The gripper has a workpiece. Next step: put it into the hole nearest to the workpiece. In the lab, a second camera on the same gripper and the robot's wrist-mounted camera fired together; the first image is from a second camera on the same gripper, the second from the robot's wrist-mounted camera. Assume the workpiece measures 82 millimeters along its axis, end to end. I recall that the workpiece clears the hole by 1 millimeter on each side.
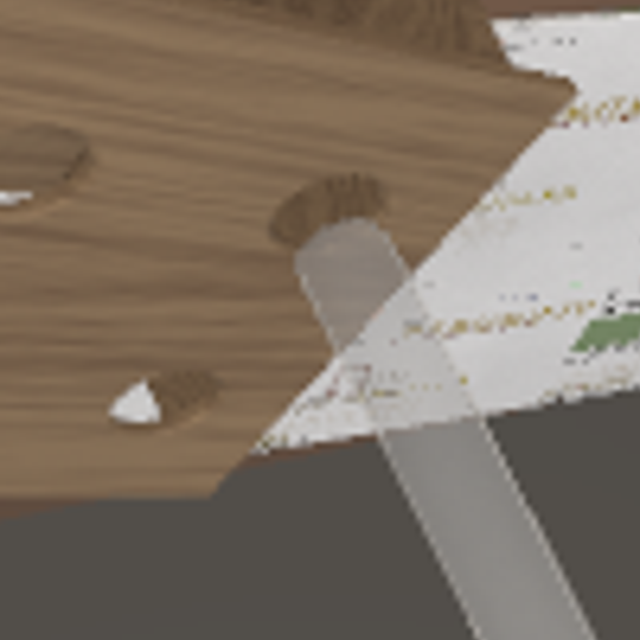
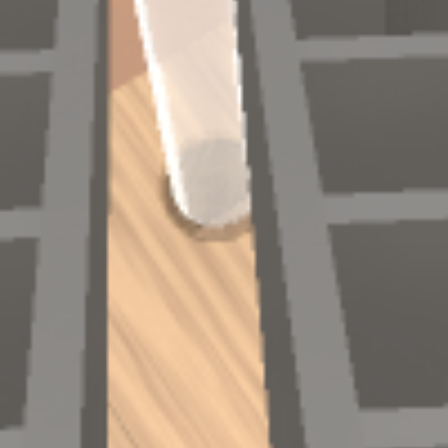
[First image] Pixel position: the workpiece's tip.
[339, 247]
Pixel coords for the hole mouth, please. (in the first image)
[329, 216]
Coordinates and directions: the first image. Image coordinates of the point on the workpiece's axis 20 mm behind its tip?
[440, 446]
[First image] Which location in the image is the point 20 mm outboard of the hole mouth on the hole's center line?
[419, 416]
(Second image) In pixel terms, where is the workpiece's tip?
[216, 187]
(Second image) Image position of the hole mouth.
[216, 186]
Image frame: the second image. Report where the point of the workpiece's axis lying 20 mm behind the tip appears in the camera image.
[203, 102]
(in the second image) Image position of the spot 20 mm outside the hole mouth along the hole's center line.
[213, 103]
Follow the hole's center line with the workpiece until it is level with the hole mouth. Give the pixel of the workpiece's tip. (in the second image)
[216, 202]
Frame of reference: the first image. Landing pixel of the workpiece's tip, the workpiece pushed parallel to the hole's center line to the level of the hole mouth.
[322, 208]
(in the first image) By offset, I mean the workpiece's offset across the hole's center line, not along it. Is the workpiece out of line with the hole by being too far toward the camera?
Yes
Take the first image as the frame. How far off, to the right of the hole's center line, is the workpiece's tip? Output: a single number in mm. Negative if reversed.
-0.3
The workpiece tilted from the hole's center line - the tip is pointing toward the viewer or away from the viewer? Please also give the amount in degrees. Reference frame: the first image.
0°
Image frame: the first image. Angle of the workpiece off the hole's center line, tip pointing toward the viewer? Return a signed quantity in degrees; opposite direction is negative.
0
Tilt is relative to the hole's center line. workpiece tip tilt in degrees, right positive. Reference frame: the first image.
-2
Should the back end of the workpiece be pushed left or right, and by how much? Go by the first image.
Left, 2°
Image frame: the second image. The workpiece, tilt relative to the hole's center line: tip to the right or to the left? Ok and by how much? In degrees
2° right
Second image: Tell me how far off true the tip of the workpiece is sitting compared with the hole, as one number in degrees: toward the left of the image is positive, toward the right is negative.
-2°
